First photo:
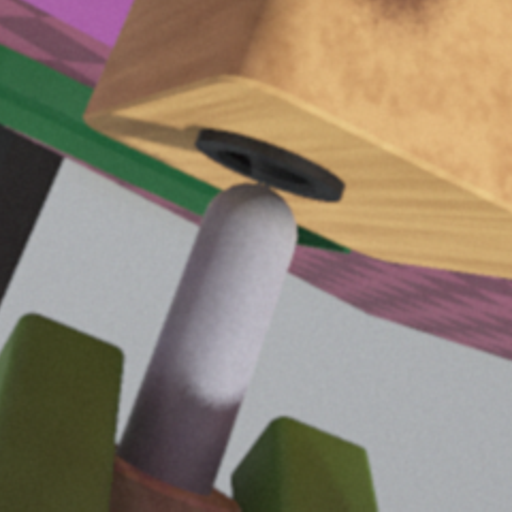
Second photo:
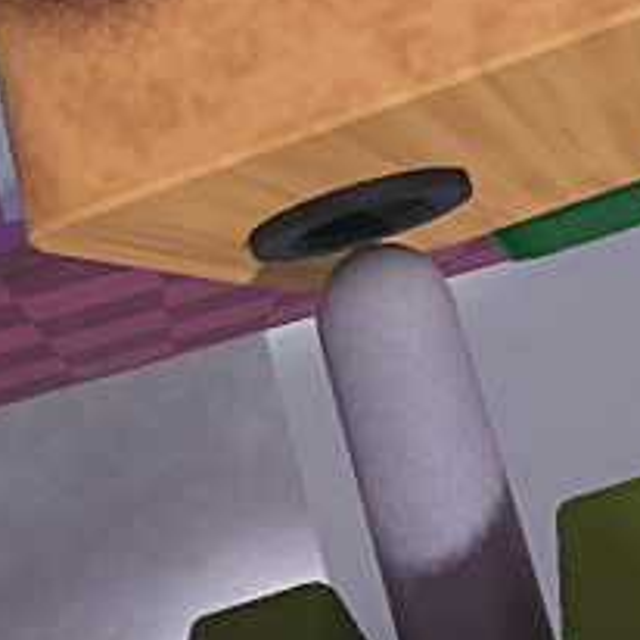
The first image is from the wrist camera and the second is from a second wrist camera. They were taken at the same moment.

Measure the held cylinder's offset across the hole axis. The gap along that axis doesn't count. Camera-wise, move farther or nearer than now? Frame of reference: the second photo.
Farther
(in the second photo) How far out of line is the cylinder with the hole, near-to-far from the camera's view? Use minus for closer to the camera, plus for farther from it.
-1 mm
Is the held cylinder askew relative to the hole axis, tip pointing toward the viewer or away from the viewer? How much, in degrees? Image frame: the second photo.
0°
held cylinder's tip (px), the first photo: [264, 187]
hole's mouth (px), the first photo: [266, 172]
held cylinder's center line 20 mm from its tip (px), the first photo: [209, 341]
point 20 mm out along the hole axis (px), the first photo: [212, 323]
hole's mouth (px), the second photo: [364, 225]
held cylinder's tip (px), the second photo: [366, 247]
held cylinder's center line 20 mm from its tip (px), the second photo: [432, 481]
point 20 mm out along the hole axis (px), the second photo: [429, 454]
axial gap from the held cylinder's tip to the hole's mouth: 2 mm
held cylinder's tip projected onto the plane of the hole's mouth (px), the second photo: [359, 224]
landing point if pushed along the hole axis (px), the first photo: [270, 171]
